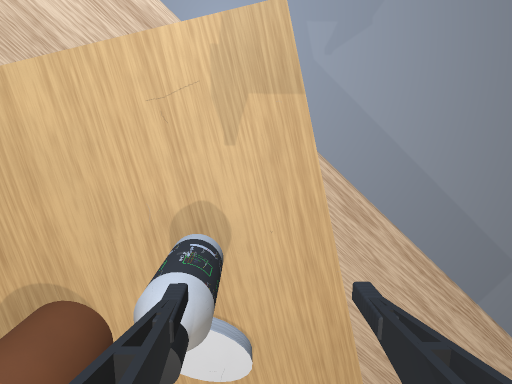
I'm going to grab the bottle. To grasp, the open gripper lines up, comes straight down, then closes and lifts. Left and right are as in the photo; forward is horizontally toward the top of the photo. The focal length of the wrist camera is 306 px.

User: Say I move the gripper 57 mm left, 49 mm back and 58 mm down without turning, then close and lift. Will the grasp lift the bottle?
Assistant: Yes
